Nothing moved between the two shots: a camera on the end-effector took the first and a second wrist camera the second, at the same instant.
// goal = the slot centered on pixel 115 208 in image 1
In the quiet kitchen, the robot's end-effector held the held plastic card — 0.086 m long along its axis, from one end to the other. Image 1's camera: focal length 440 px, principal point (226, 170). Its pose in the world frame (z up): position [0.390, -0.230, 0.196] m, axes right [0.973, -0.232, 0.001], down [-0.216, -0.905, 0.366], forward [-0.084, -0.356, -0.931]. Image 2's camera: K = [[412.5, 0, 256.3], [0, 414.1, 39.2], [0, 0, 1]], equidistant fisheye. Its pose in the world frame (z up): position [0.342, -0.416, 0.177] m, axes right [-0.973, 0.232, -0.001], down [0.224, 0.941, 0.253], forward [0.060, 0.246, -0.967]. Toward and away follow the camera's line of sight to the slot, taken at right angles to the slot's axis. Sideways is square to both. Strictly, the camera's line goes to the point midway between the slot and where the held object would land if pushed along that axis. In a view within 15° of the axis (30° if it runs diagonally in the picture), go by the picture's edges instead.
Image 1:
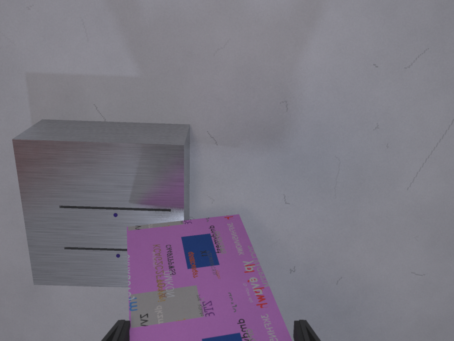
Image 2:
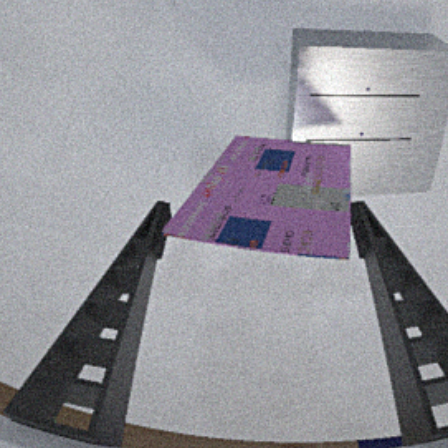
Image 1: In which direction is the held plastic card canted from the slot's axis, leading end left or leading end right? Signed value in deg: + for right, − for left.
-13.9

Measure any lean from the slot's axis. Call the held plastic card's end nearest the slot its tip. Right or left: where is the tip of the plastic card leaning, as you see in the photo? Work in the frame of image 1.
left

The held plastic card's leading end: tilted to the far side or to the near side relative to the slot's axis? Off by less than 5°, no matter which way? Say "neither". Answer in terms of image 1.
neither

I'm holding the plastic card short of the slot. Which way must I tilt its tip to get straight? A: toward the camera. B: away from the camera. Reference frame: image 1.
B

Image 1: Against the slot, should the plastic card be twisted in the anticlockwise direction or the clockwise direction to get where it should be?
clockwise

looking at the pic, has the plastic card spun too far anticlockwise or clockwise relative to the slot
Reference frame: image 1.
anticlockwise
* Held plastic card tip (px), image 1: (184, 220)
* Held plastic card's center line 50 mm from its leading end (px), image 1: (200, 295)
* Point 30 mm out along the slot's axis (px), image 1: (98, 240)
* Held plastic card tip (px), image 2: (292, 140)
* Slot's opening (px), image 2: (360, 139)
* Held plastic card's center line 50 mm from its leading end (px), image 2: (273, 190)
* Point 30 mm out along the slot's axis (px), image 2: (376, 172)
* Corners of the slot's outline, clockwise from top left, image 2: (308, 138), (410, 137), (409, 140), (307, 140)
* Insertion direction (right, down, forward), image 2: [0.00, -0.25, 0.97]
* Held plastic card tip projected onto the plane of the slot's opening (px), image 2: (291, 134)
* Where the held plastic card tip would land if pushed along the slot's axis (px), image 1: (185, 215)

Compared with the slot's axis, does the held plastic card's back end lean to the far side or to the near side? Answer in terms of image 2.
Near side
